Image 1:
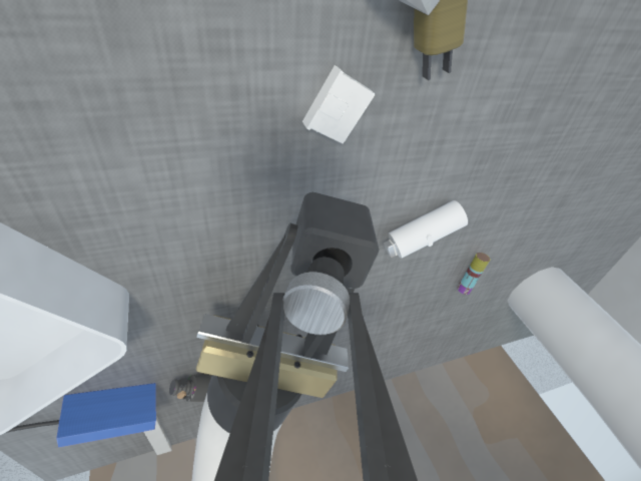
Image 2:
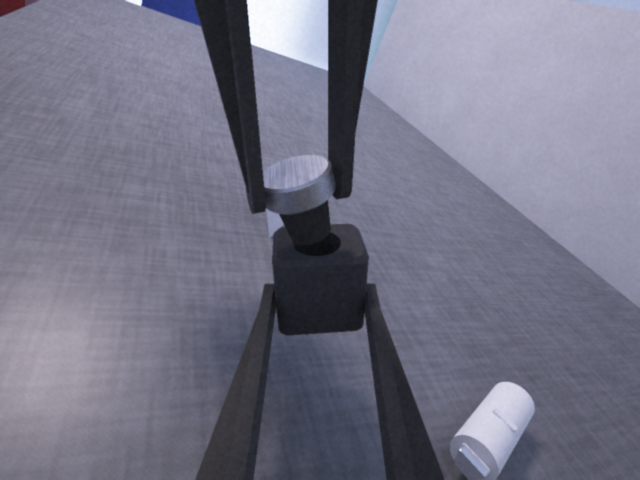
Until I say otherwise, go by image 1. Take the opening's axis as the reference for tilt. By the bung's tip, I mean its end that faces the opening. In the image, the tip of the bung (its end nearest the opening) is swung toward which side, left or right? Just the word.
right

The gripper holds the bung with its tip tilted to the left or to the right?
The tip is tilted to the right.

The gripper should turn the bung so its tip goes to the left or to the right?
So the tip goes to the left.

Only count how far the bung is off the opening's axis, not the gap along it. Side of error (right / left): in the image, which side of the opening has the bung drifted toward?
Left

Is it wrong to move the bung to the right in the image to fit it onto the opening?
No
